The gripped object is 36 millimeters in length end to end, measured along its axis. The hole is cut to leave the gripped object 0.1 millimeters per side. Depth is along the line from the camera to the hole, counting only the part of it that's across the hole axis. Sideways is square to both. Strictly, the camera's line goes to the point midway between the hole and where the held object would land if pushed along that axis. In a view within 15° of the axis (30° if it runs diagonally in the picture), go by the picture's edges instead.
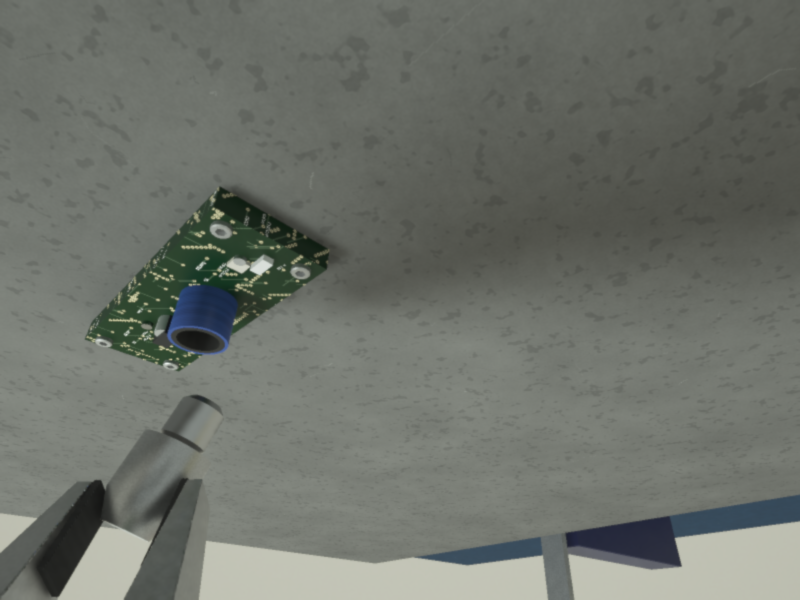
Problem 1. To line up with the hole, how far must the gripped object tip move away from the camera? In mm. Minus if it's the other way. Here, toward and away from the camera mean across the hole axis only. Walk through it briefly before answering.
Tip at [207, 403], hole at [198, 340]
Gap along the axis ≈ 21.8 mm
Pushed straight in, it lands at [223, 336]
Its miss has a component of 9.8 px towards the camera
Scale that way ≈ 1.5 px/mm
Offset = 9.8 / 1.5 = 6.5 mm
=> +6.5
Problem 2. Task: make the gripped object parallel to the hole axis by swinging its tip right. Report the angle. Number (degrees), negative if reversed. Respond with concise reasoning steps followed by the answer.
Tip at [207, 403]
30 mm back along its center line: [140, 506]
If it were straight, that would be at [179, 515]
The difference has a component of 40.4 px left
At about 4.25 px/mm, that's 40.4 / 4.25 = 9.5 mm
Its rear end leans asin(9.5 / 30) = 18° that way, so its tip points right
=> -18
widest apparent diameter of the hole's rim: 44 px
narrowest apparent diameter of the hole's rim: 19 px
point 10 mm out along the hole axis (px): [190, 369]
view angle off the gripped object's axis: 76 degrees
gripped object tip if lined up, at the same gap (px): [180, 406]
